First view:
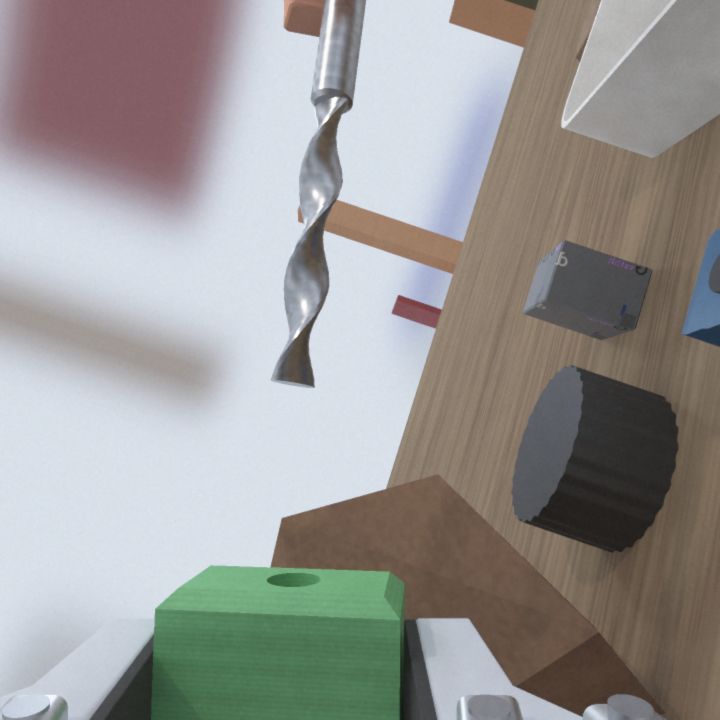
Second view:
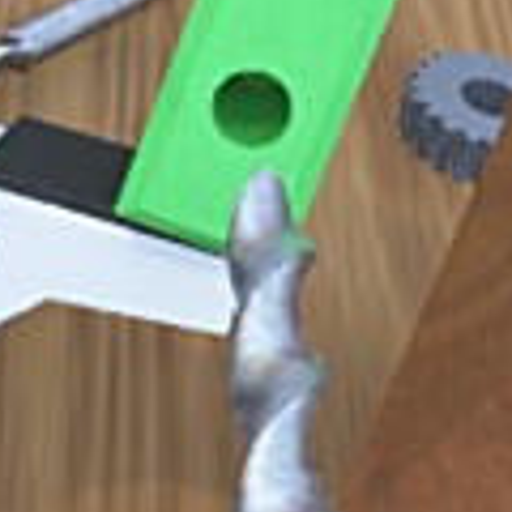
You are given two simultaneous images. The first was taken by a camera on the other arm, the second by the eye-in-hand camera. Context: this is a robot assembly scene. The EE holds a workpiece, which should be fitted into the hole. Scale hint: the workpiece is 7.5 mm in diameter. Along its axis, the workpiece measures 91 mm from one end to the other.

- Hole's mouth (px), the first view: x=294, y=579
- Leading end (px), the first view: x=293, y=384
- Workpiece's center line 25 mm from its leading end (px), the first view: x=312, y=238
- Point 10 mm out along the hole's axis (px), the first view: x=295, y=511
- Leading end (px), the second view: x=269, y=205
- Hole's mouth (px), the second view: x=251, y=109
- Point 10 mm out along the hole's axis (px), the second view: x=244, y=138
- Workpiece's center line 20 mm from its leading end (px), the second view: x=278, y=325
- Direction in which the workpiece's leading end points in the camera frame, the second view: [-0.08, -0.49, 0.87]
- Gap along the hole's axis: 0.030 m
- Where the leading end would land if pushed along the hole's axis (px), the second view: x=286, y=108
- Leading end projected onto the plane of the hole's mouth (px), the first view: x=289, y=574
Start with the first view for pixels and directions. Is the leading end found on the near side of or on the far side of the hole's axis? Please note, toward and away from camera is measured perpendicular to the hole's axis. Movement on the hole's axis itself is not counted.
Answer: Far side
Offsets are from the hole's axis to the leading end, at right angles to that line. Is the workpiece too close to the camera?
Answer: No.
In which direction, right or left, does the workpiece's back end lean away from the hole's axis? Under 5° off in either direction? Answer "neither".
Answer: Right
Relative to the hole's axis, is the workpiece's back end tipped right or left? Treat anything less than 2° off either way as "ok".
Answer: Right
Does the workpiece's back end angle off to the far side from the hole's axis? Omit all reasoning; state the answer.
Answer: Yes
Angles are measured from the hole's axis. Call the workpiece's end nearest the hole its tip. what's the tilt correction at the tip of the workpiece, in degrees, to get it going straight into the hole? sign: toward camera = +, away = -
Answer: -6°
